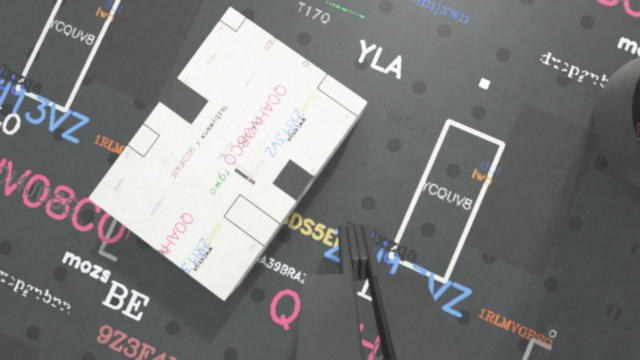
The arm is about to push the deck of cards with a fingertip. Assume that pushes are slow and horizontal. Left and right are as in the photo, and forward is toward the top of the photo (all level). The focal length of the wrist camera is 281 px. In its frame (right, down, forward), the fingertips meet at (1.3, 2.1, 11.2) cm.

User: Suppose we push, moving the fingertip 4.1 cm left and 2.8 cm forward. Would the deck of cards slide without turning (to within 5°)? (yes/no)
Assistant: yes
